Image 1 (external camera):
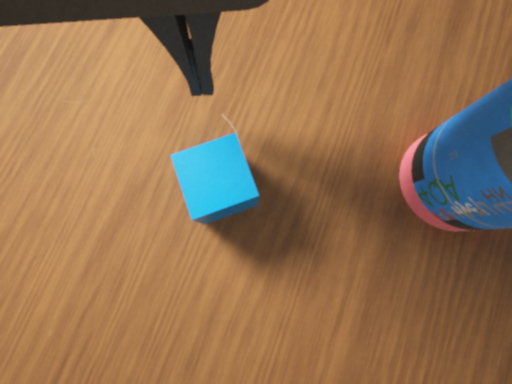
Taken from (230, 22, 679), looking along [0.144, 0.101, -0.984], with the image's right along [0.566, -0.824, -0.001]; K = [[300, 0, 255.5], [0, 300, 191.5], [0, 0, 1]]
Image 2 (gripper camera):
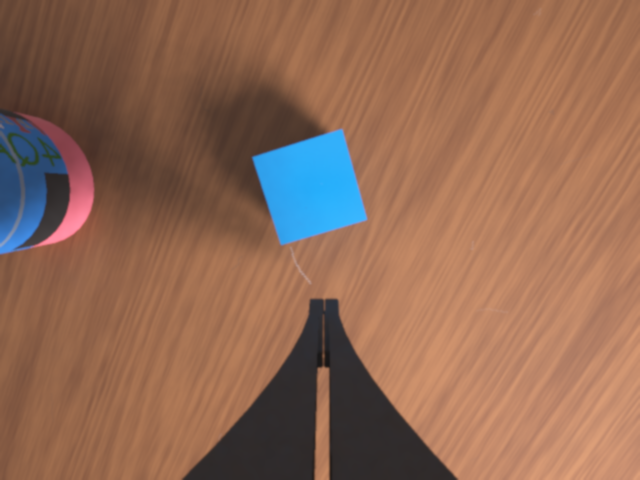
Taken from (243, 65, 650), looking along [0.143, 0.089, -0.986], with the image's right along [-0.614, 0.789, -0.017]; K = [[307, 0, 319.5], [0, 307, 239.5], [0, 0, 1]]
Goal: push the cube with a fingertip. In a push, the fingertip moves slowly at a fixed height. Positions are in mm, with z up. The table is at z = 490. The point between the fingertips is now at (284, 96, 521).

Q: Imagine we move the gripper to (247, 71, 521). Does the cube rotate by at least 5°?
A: Yes

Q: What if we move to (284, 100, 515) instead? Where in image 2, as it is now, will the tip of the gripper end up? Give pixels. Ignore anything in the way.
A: (329, 304)

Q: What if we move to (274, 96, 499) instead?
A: (336, 274)
